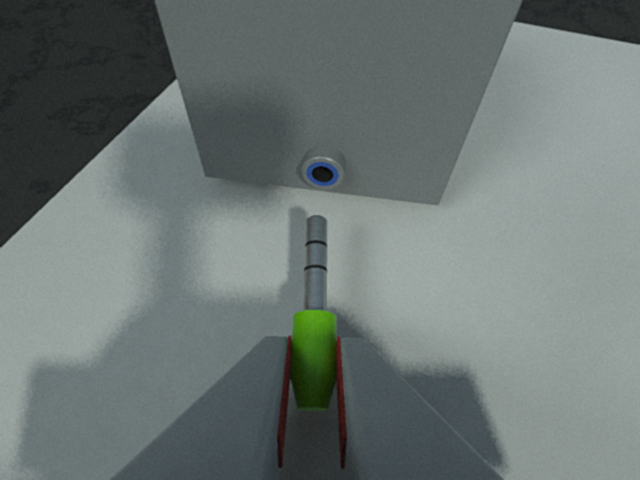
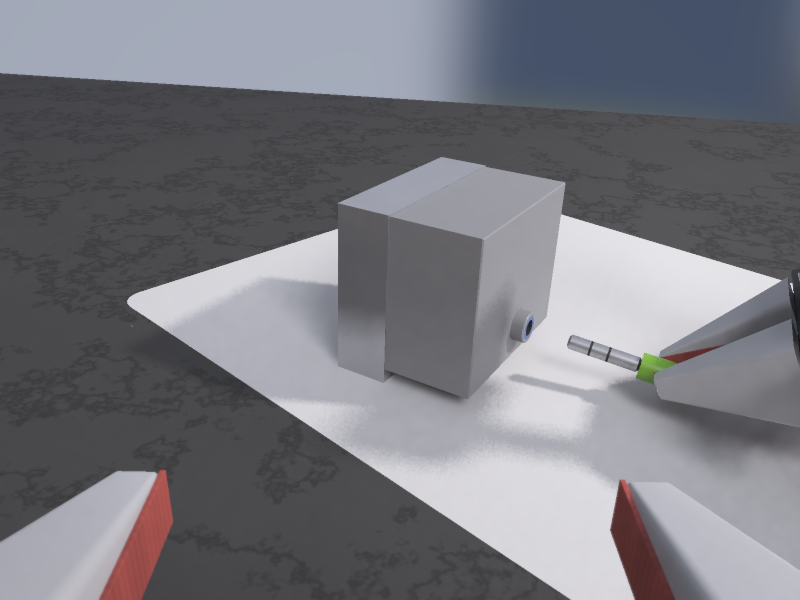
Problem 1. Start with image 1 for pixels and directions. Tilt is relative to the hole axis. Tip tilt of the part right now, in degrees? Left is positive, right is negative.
+8°
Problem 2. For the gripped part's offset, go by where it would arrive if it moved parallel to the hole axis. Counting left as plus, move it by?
0.9 mm
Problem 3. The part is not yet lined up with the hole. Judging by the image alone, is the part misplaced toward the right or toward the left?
Toward the right
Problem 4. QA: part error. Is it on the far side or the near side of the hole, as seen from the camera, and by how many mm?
Far side, 1.0 mm
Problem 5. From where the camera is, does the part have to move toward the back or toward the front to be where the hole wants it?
front
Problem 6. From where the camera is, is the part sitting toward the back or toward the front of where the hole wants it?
back
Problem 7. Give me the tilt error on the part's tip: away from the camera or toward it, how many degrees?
Toward the camera, 6°
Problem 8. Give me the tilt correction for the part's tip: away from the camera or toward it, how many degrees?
Away from the camera, 6°
